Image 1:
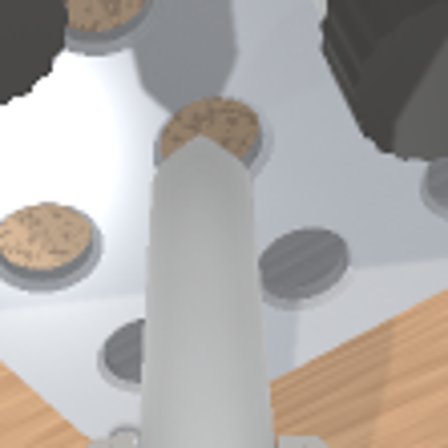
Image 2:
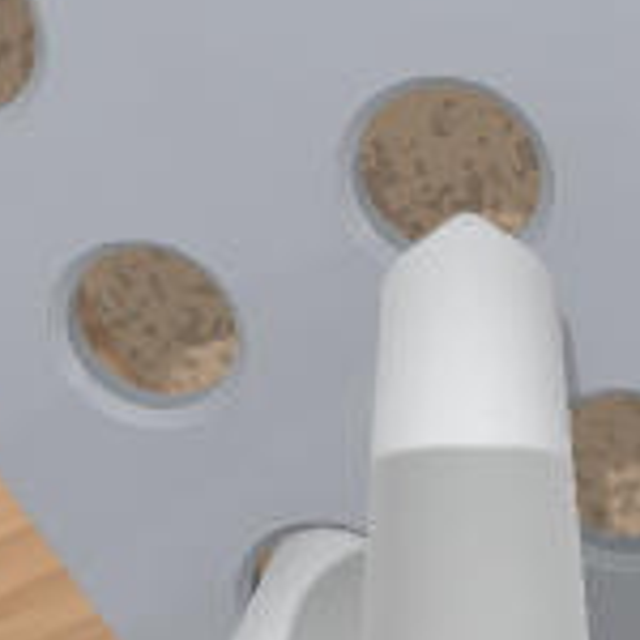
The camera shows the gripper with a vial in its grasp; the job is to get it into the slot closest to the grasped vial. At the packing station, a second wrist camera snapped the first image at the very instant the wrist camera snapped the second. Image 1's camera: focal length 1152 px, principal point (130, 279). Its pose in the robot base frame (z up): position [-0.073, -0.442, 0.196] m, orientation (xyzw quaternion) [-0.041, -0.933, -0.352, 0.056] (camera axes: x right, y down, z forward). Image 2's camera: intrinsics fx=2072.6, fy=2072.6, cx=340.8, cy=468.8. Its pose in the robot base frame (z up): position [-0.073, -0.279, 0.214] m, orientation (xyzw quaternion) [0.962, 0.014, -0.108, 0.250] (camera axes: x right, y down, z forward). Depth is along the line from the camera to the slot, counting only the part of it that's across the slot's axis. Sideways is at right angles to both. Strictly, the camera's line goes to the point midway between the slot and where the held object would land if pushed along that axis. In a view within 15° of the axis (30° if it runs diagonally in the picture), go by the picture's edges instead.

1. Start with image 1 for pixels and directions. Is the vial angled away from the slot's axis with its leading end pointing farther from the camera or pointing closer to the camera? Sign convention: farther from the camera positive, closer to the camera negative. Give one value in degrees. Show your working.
Leading end at (200, 146)
50 mm back along its center line: (204, 364)
If it were straight, that would be at (279, 394)
The difference has a component of 44.8 px closer to the camera
At about 5.99 px/mm, that's 44.8 / 5.99 = 7.5 mm
Its back end leans asin(7.5 / 50) = 9° that way, so its leading end points farther from the camera
=> 9
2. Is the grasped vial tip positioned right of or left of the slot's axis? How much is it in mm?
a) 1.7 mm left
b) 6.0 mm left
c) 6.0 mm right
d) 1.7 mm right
a
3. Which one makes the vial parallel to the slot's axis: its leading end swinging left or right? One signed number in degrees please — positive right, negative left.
-8
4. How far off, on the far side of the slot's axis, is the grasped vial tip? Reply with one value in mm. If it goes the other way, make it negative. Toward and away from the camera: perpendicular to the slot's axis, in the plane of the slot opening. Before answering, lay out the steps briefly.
Image 1: leading end at (200, 146), slot at (213, 147)
Image 2: leading end at (467, 231), slot at (443, 184)
Let g be the gap along the axis, d the offset away from image 1's camera, and s the offset to the right in image 1
s ≈ -1.7 mm
In image 1 it looks -0.8 mm out along the axis: 0.6 g + 0.8 d + 0.01 s = -0.8
In image 2 it looks 2.6 mm out along the axis: 0.4 g - 0.71 d + 0.58 s = 2.6
Solving: g = 3.1 mm, d = -3.3 mm
=> -3.3
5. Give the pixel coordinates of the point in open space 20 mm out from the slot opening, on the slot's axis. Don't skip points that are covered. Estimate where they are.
(240, 230)
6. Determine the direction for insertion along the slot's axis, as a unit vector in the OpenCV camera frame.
[-0.13, -0.65, 0.75]
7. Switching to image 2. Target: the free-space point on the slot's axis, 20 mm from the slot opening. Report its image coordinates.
(396, 282)
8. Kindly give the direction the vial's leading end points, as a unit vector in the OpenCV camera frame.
[0.04, -0.58, 0.82]
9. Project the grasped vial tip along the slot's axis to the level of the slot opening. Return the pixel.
(473, 216)
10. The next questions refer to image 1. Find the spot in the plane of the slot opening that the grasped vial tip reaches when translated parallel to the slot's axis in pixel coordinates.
(197, 134)
